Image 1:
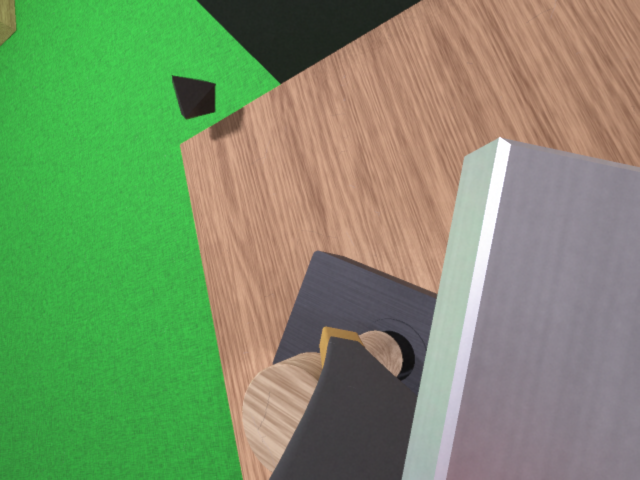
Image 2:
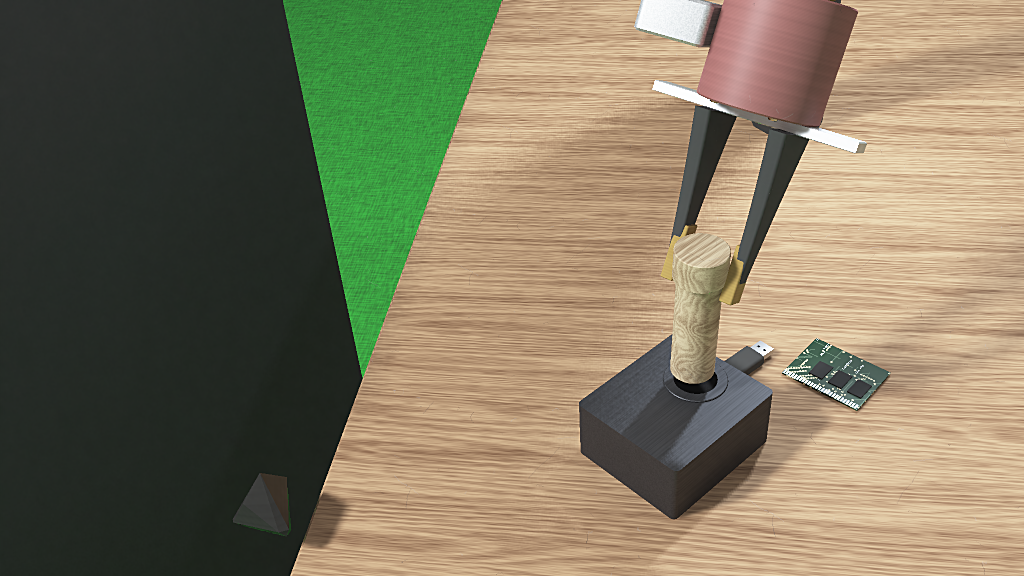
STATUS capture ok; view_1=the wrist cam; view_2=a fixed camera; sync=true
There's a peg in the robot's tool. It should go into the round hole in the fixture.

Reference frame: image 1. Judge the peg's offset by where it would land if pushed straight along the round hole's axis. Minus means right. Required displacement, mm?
-4.0 mm
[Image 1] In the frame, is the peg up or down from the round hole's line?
It's up from the line in the frame.
